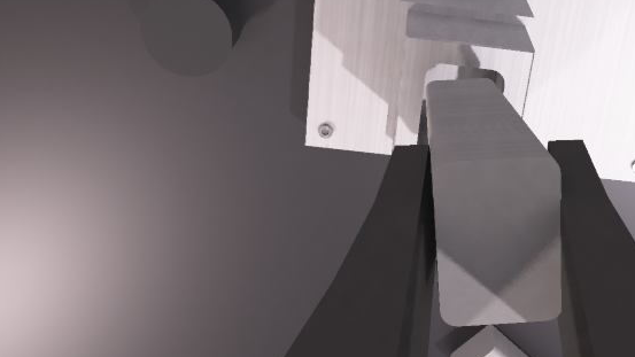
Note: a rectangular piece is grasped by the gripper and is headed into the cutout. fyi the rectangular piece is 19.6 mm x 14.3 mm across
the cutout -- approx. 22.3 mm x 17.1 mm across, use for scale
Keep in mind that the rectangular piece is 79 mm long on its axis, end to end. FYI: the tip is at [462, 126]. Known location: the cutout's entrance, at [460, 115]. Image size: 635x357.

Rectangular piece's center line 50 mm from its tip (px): [480, 183]
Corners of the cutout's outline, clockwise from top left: [427, 61], [507, 71], [491, 166], [414, 157]
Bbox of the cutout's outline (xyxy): [414, 61, 507, 166]
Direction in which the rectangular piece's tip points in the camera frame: [-0.05, -0.22, 0.97]
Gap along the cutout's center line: 8.6 mm
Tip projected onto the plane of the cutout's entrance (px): [460, 111]

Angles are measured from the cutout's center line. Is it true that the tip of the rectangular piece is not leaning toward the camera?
Yes

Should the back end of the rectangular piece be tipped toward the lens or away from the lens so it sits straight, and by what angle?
Away from the lens, 13°

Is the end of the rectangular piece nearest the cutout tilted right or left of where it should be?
left

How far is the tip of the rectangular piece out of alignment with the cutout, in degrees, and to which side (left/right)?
2 degrees, left

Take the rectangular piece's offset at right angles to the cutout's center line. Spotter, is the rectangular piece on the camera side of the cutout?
Yes

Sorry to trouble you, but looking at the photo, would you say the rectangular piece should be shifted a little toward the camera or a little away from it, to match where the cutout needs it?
away

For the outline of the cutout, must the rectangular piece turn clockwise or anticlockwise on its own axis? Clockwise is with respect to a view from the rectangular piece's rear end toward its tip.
Clockwise

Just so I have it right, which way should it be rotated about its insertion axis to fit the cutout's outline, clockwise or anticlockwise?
Clockwise
